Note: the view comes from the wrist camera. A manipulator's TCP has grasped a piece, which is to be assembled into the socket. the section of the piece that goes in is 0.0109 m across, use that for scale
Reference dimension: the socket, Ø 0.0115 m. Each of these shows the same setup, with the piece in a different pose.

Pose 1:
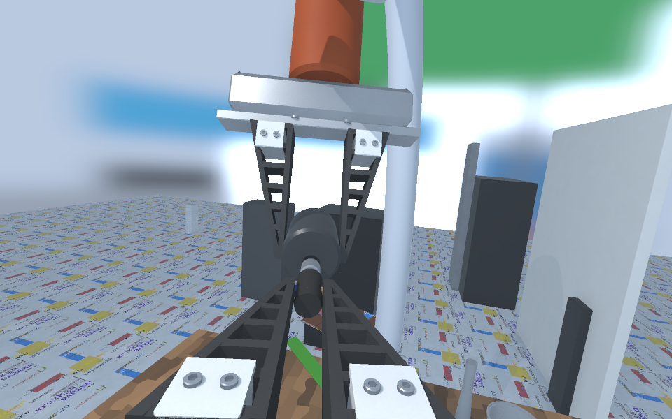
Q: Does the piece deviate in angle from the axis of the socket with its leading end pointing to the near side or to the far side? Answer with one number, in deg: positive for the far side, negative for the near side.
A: 0
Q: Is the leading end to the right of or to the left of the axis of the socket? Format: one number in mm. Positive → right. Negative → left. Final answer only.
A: 0.0

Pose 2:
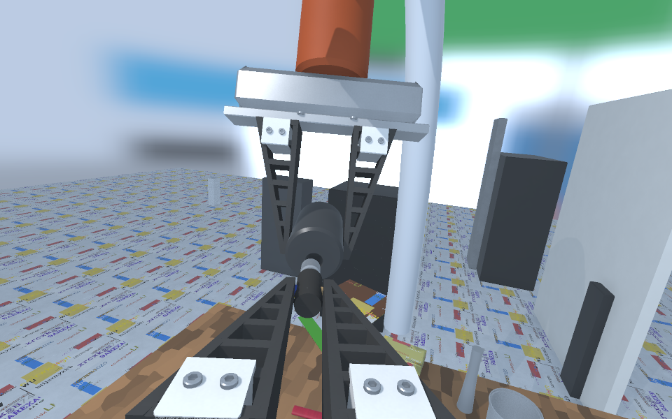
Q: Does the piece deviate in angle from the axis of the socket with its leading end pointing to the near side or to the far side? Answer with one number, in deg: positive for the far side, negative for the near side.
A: 5
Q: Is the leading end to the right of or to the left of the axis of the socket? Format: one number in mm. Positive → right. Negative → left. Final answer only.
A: -1.3

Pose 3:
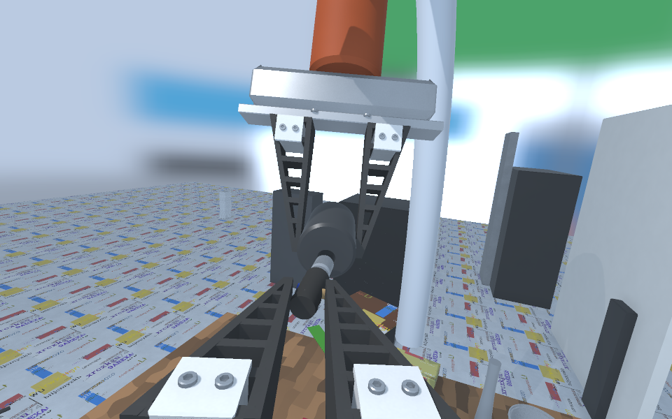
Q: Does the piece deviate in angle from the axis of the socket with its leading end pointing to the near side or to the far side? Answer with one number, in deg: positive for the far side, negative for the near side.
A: -5

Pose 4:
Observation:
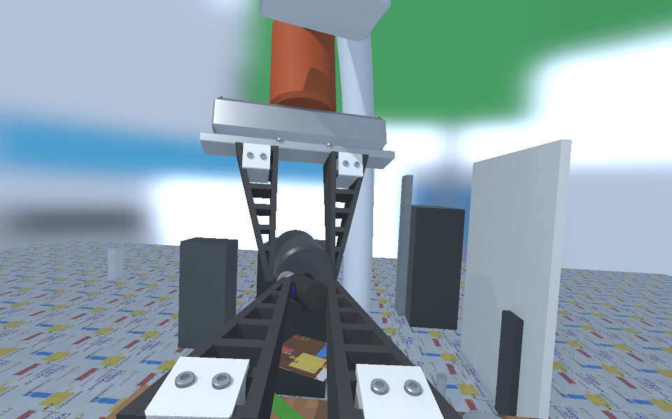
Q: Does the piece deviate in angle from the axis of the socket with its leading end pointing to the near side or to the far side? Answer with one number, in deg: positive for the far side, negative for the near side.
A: 3
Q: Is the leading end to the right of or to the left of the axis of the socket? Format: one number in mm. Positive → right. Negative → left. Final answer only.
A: -10.7

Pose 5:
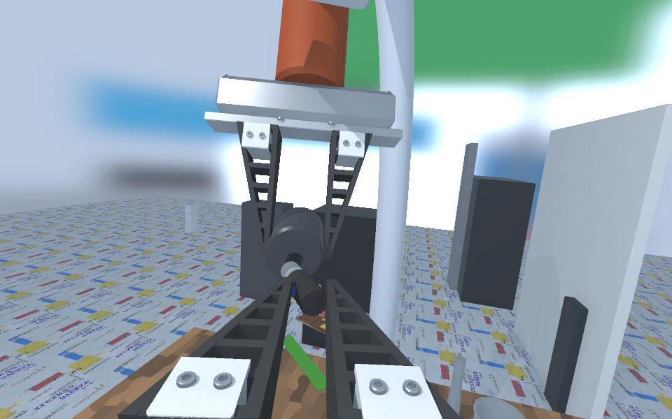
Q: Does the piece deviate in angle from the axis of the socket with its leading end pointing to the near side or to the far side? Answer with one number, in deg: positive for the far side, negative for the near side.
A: 7
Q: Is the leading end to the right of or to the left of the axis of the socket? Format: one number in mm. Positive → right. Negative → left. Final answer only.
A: -2.1

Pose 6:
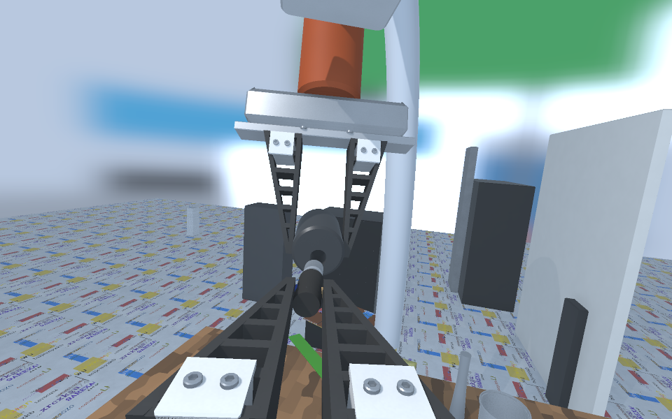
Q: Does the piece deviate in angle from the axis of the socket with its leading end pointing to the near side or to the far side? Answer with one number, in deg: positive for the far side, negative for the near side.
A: 1
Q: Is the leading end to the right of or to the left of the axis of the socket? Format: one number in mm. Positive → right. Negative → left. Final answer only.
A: -2.2

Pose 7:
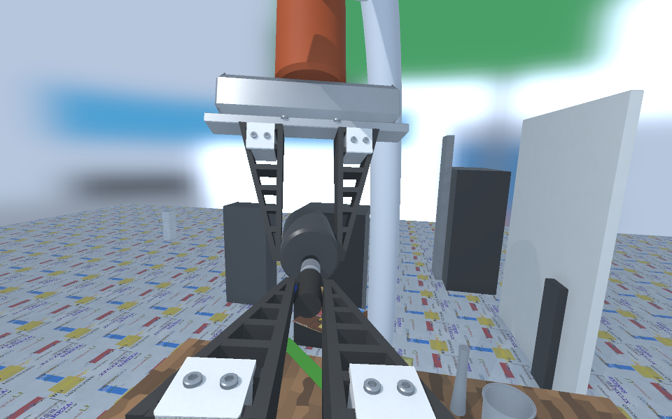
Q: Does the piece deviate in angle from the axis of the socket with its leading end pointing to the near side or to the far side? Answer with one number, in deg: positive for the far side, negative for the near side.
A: 1
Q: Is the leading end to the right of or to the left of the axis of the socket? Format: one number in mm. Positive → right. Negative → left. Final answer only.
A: 0.0

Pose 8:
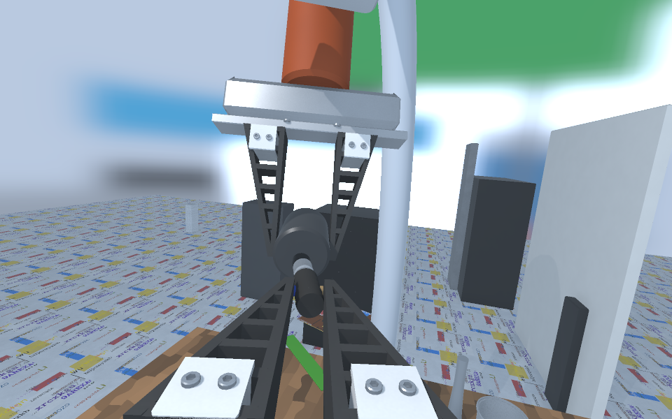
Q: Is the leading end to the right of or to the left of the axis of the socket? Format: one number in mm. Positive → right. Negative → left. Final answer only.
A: 0.9
